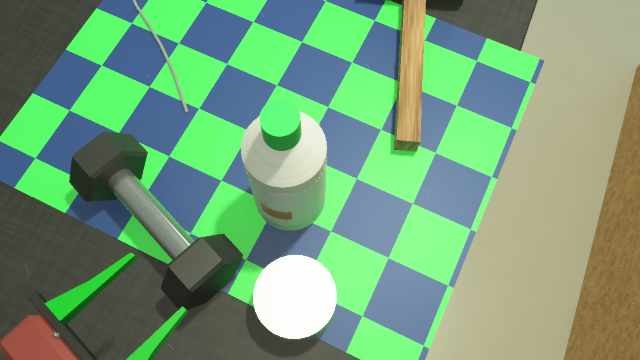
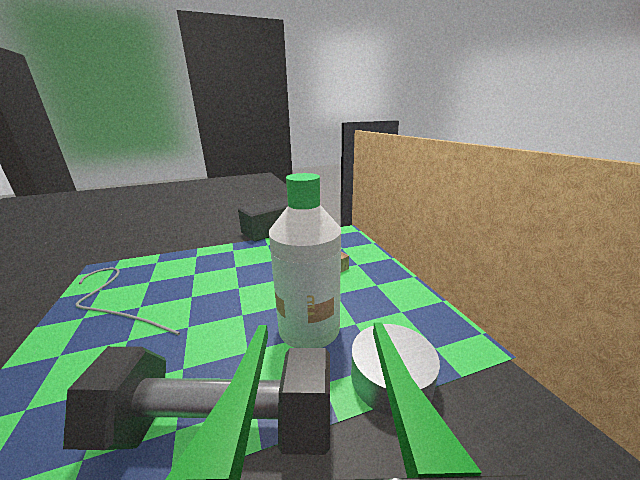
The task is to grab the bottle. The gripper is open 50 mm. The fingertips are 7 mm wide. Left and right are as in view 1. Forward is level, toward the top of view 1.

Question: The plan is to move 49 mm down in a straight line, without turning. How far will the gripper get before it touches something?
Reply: All the way
